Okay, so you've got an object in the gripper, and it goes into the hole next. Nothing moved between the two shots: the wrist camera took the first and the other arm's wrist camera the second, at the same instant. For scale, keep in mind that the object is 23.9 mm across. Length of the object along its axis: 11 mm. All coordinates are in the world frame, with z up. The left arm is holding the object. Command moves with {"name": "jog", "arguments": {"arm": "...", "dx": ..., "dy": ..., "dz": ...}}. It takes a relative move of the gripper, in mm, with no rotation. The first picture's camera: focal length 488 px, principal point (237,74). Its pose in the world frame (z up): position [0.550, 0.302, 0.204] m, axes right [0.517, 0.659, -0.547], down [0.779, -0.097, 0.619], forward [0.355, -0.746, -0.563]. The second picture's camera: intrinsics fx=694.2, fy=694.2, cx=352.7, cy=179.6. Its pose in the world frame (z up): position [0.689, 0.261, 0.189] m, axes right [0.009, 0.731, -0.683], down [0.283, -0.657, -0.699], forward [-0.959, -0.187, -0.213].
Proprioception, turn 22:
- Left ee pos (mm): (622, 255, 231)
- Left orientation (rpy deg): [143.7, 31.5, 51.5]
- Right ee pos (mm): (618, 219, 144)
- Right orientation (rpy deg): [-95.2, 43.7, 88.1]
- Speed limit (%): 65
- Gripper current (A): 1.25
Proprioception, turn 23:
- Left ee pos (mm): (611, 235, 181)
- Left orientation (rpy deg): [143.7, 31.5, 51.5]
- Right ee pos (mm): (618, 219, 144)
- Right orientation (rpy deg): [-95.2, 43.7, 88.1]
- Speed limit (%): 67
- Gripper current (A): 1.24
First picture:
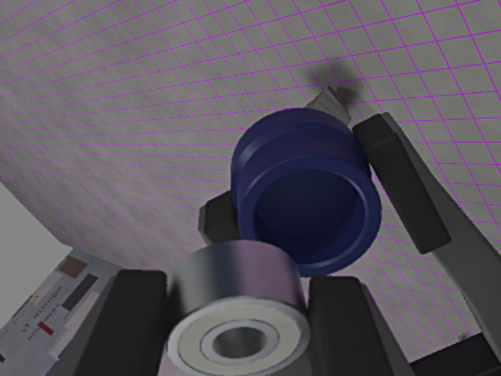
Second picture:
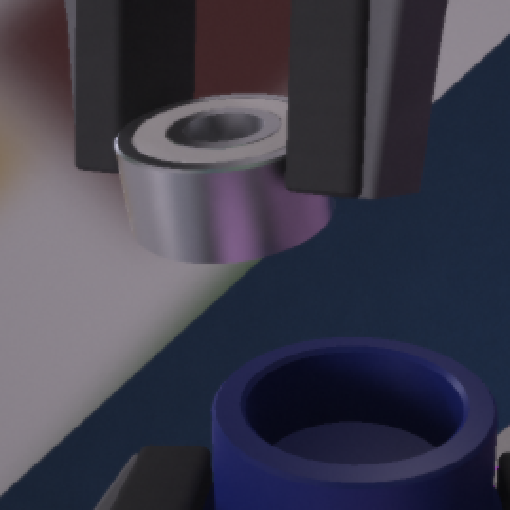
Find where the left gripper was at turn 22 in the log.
(622, 255, 231)
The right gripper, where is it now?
(618, 219, 144)
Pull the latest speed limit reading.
67%
